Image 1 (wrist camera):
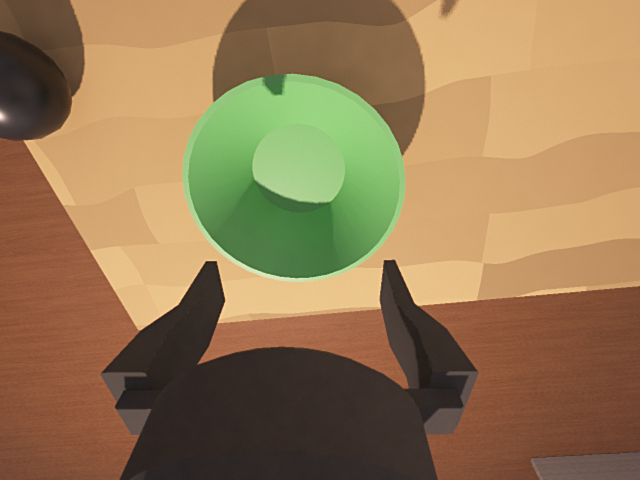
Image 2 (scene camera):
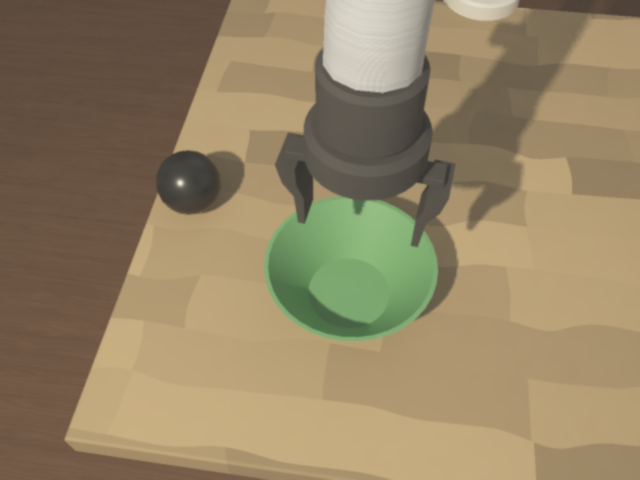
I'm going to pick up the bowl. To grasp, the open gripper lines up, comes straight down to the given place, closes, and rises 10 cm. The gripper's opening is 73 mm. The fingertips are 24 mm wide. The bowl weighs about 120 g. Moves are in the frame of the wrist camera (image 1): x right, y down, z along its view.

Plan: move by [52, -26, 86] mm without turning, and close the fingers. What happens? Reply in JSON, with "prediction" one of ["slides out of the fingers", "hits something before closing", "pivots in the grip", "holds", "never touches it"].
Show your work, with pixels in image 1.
Open fingertips: [329, 230] and [431, 229]
Their height above the table: 31 mm
Way in: clear.
The fingers overlap it by 17 mm from their tips.
Width at the pads: 22 mm
Once gripped, the pads press on it about 20° from head-on.
Weight: about 120 g
Center of mass: [297, 180], 61 mm horizontally from the middle of where it's gripped
That's more twist than the pads can resist.
Answer: {"prediction": "pivots in the grip"}
